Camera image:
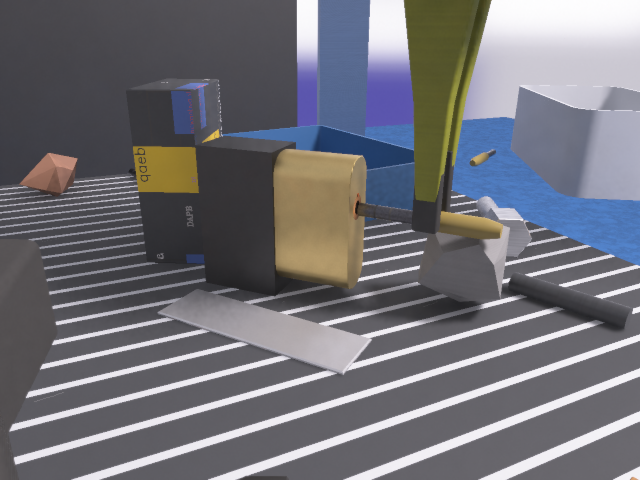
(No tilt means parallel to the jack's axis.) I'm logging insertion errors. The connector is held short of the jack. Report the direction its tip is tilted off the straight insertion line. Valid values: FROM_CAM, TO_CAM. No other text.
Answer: FROM_CAM
